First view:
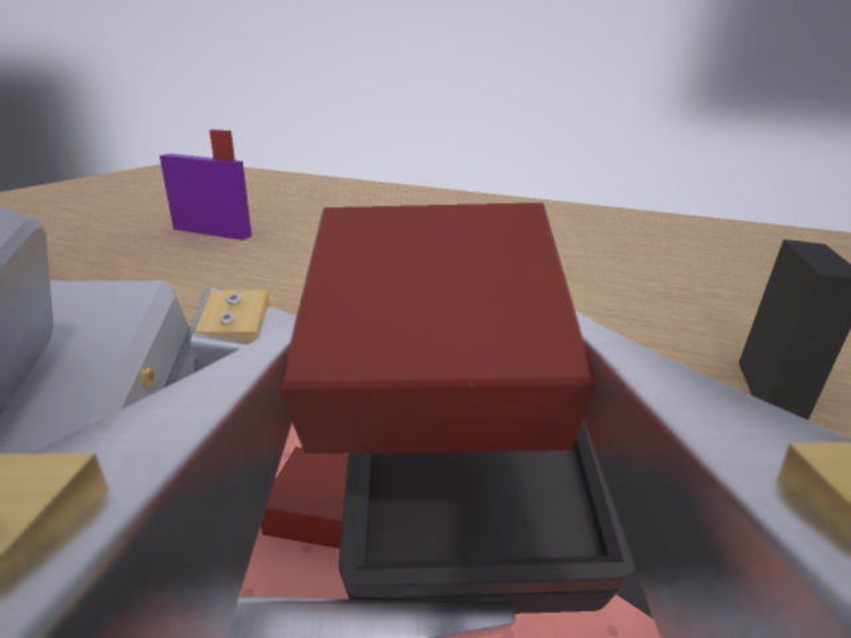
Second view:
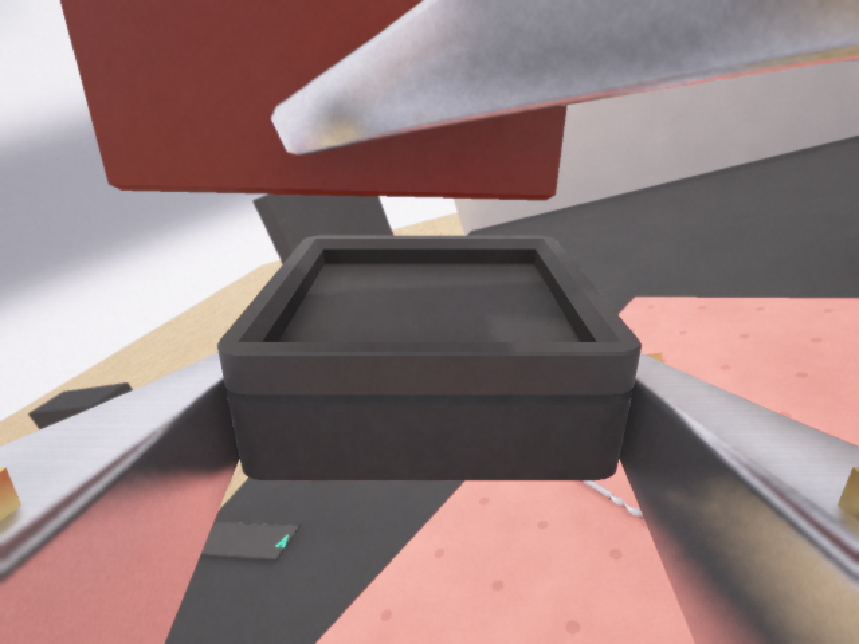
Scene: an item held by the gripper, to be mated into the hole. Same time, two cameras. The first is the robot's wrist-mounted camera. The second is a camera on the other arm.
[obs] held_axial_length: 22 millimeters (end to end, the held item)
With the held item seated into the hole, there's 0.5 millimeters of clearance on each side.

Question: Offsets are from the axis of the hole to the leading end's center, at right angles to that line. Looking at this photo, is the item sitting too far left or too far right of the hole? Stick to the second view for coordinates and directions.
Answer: It's sitting too far left.
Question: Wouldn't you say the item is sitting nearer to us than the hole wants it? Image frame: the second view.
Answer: Yes
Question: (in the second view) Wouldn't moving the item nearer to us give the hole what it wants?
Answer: No
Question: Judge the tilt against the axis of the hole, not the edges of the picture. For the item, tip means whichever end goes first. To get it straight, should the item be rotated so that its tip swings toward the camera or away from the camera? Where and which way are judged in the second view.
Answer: Toward the camera
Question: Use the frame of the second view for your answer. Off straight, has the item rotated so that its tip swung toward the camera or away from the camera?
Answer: Away from the camera
